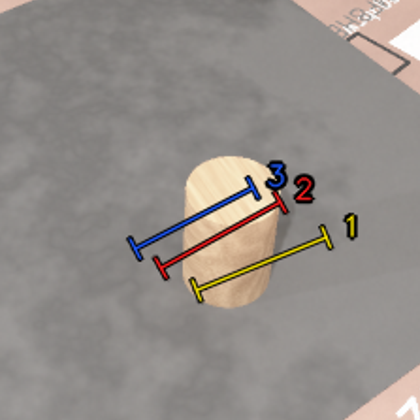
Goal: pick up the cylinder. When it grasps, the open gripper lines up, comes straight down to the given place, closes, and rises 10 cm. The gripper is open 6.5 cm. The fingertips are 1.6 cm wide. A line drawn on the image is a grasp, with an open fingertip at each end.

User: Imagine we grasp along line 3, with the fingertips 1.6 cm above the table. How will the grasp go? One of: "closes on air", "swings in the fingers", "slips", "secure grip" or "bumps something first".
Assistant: slips
